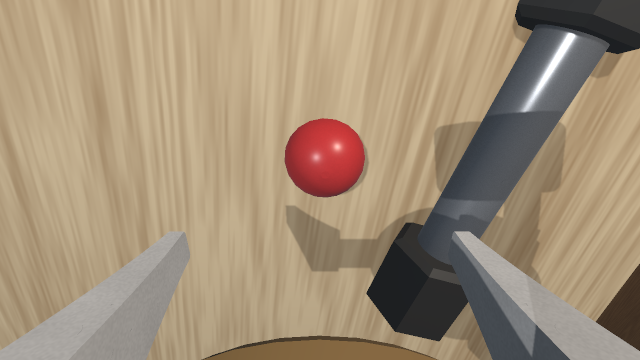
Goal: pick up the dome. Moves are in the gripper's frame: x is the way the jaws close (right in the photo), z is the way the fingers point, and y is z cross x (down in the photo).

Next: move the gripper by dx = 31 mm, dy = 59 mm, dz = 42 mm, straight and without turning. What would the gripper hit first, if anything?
The dumbbell

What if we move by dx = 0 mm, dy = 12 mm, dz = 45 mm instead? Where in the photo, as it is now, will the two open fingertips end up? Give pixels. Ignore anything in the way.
[228, 202] and [409, 202]

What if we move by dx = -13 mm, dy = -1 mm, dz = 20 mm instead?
[173, 207] and [396, 207]
